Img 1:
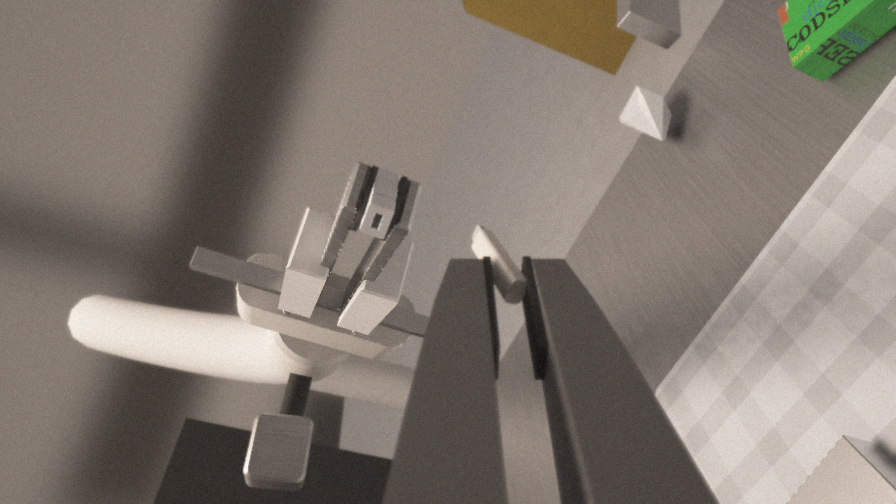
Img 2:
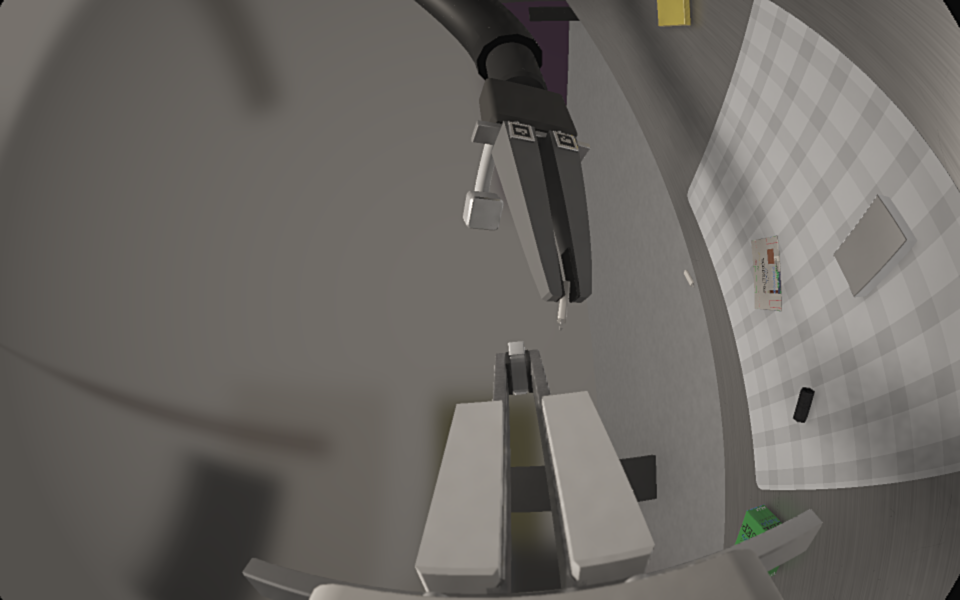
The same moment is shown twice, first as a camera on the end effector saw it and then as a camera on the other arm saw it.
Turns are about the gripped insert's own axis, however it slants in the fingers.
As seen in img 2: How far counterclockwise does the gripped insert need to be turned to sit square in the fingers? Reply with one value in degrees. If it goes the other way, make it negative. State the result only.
-22

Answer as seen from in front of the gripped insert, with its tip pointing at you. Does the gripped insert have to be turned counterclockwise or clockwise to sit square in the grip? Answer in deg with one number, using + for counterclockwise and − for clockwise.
-22

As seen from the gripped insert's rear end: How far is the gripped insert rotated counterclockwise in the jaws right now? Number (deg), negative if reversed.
-22
